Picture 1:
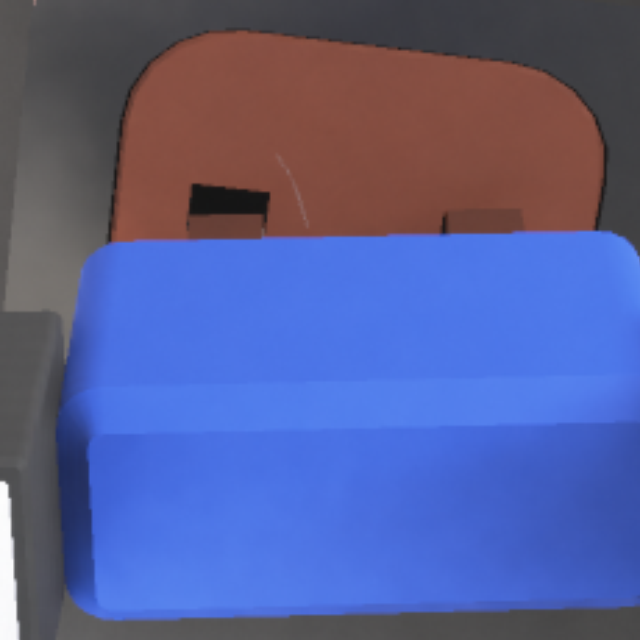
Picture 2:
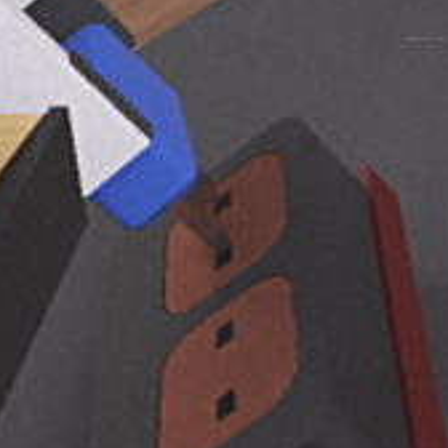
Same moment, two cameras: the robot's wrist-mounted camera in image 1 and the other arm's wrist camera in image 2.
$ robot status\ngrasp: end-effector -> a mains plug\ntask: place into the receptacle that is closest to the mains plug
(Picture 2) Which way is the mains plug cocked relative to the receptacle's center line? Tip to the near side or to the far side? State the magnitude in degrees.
1° to the far side

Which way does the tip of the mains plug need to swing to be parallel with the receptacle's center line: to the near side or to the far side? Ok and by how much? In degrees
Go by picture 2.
1° to the near side

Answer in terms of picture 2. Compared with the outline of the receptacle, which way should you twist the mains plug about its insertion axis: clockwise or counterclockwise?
Twist it clockwise.

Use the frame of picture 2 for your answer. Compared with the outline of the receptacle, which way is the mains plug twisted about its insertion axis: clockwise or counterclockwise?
It's twisted counterclockwise.

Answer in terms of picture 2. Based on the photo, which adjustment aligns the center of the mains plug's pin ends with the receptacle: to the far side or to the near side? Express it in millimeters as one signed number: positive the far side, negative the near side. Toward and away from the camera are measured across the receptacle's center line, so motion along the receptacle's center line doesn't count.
0.4
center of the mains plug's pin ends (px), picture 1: x=355, y=230
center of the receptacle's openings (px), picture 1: x=353, y=226
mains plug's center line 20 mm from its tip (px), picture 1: x=361, y=341
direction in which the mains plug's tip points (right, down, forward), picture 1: [-0.03, -0.37, 0.93]
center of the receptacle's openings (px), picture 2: x=223, y=229
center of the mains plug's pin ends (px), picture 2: x=217, y=218
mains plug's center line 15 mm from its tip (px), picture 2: x=170, y=175
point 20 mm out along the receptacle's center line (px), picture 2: x=160, y=169
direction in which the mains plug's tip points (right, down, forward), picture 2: [0.57, 0.64, 0.51]
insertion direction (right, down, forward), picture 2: [0.56, 0.66, 0.49]
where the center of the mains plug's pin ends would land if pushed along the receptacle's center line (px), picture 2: x=226, y=226
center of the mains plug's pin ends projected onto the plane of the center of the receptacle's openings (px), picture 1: x=355, y=216

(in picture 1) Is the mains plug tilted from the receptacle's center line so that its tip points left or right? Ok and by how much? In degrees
1° left

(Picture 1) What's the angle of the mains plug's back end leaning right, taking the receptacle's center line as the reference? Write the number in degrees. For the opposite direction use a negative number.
1

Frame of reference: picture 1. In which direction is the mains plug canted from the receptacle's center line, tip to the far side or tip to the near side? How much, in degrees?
1° to the near side

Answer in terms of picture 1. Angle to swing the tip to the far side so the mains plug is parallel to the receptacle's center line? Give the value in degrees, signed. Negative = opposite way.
1
